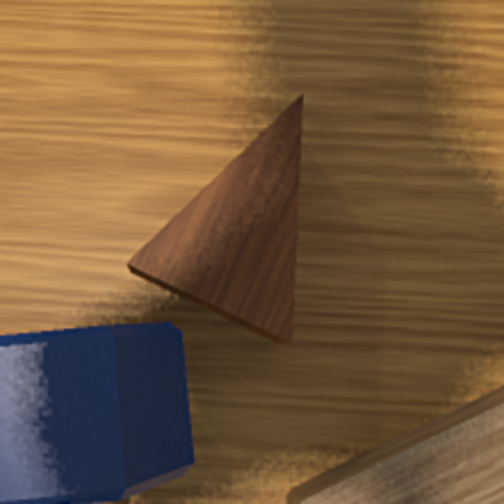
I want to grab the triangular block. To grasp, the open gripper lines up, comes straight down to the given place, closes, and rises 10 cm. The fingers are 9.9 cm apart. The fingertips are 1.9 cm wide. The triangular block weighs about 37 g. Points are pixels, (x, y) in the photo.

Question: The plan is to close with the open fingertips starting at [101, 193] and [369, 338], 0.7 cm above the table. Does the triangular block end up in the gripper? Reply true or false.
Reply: true
